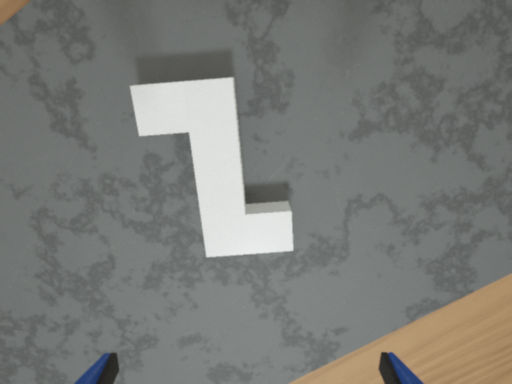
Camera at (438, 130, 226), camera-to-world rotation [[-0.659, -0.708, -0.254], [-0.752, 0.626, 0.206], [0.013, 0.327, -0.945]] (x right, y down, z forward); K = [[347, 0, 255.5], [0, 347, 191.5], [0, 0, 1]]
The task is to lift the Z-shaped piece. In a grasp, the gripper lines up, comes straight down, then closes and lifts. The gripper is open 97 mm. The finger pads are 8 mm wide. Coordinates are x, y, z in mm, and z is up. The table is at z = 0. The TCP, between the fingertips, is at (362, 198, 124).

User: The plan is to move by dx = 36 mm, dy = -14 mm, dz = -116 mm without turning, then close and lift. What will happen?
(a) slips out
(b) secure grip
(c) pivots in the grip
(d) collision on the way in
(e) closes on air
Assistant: b

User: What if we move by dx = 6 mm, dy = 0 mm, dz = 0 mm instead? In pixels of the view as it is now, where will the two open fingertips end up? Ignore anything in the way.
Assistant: (107, 351) and (370, 351)

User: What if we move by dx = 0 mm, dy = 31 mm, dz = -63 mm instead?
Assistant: (122, 301) and (295, 301)
